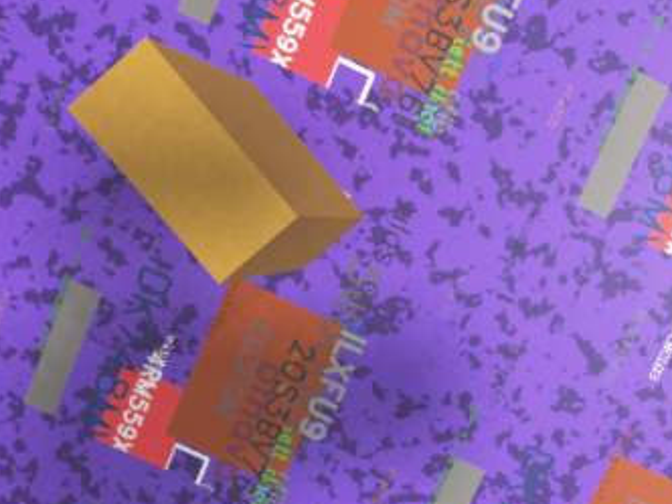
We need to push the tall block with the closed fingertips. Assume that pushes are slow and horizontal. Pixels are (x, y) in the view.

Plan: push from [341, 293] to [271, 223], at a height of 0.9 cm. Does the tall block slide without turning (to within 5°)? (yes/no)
no
